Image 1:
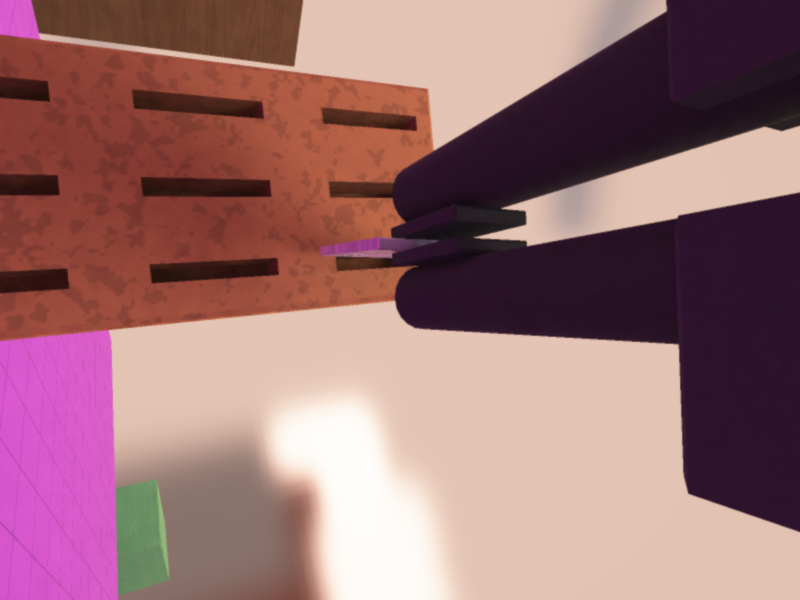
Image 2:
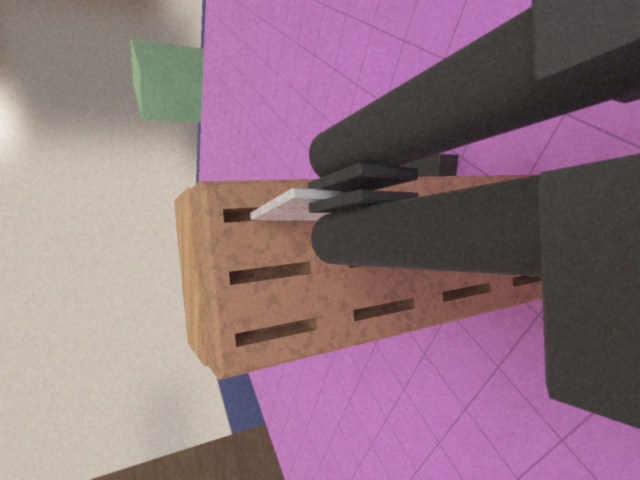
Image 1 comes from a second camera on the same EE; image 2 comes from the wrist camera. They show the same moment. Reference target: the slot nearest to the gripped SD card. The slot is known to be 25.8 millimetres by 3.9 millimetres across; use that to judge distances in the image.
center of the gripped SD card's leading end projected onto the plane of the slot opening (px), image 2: [285, 217]
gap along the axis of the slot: 3.6 mm
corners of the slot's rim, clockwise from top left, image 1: [335, 255], [428, 250], [429, 265], [336, 271]
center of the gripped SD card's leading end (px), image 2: [290, 216]

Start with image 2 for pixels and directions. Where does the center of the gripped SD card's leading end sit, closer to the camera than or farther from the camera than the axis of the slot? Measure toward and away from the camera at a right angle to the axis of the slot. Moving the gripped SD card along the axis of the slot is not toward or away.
farther
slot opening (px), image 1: [384, 260]
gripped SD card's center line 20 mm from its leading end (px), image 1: [407, 249]
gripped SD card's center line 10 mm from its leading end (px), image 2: [303, 211]
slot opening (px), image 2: [266, 213]
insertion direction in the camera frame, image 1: [-0.45, 0.03, 0.89]
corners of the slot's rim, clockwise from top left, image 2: [222, 209], [305, 204], [306, 217], [224, 222]

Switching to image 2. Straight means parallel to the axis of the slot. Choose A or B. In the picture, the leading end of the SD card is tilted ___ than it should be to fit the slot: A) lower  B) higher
A
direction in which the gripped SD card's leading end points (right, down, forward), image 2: [-0.44, 0.10, 0.89]
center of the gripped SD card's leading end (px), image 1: [368, 252]
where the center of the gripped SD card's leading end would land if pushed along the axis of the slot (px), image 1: [362, 254]
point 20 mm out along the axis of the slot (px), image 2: [292, 206]
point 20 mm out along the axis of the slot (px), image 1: [423, 251]

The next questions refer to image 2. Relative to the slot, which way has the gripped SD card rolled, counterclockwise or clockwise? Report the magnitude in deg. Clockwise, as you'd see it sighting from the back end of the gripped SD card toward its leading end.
clockwise, 4.2°

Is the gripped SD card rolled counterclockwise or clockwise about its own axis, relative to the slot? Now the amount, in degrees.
clockwise, 4.2°
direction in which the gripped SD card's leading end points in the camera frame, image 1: [-0.47, -0.05, 0.88]
